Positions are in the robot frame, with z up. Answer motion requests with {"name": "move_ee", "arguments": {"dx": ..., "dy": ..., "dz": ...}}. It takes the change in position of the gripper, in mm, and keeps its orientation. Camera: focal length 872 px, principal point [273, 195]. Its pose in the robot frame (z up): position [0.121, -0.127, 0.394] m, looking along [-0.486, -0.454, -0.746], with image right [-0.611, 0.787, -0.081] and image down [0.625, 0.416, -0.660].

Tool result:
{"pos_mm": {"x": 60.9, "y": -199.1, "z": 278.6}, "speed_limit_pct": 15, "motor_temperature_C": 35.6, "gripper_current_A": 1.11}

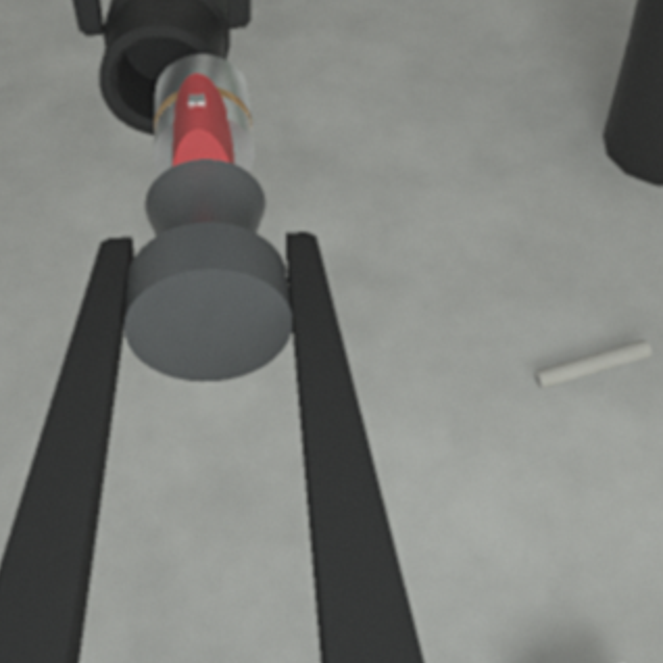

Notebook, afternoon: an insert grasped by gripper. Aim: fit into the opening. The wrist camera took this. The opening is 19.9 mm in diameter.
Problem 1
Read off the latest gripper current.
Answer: 1.11 A
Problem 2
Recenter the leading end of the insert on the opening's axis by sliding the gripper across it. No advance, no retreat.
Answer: {"name": "move_ee", "arguments": {"dx": 5.5, "dy": -6.7, "dz": 1.2}}
